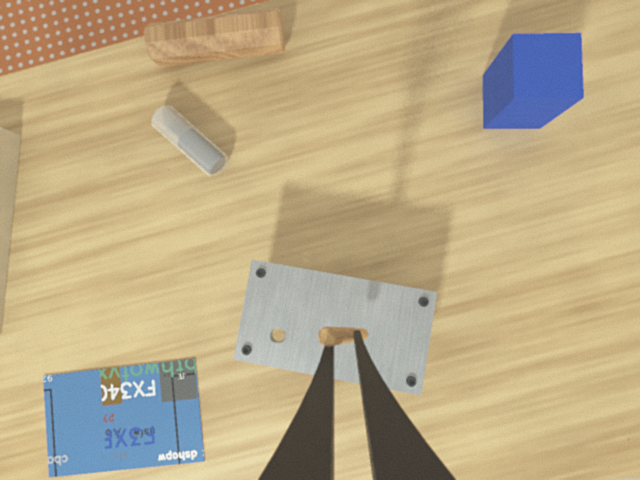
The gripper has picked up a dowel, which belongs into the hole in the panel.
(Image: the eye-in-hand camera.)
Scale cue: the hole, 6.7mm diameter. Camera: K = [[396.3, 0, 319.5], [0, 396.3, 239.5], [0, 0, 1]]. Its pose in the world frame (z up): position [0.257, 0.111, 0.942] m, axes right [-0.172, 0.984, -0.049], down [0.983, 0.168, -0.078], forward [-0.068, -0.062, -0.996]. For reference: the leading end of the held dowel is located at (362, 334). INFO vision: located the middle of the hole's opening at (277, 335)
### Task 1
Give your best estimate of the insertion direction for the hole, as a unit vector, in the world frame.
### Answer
[0.00, 0.00, -1.00]
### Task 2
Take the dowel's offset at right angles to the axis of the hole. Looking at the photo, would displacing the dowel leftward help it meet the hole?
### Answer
Yes
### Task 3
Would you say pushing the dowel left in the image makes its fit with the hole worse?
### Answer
No
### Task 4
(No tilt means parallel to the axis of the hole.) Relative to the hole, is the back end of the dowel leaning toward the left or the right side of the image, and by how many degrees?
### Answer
Toward the left side, 12 degrees
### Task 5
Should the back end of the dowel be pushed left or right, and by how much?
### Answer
Right, 12°
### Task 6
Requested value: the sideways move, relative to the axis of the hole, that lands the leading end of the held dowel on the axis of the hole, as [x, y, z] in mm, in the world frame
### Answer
[9.2, -37.6, 0.0]
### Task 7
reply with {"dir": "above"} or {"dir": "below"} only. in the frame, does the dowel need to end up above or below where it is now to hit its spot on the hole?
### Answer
{"dir": "below"}
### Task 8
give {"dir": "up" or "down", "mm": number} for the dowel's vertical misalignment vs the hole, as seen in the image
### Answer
{"dir": "up", "mm": 2.6}
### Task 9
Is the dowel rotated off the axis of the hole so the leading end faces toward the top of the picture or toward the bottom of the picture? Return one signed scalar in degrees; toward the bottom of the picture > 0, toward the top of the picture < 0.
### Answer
+8
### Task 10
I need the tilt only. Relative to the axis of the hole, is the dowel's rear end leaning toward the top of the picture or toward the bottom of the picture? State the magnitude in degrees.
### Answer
8° up
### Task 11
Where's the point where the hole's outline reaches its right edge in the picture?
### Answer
(284, 335)
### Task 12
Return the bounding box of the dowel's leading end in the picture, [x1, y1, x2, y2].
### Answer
[357, 329, 367, 339]
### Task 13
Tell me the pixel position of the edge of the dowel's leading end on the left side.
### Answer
(357, 334)
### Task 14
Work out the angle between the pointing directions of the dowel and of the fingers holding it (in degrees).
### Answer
21
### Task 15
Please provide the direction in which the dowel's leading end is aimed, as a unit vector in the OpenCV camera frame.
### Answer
[0.25, 0.22, 0.94]
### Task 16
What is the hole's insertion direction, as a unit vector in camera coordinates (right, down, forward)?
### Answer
[0.05, 0.08, 1.00]
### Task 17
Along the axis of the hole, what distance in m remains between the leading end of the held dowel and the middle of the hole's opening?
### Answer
Can't tell exactly from nearly end-on: probably 0.0040 to 0.0240 m. A side view would help.
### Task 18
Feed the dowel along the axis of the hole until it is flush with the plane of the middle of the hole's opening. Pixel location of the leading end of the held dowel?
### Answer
(361, 330)
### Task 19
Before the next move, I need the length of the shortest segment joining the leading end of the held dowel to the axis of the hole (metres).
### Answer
0.0387
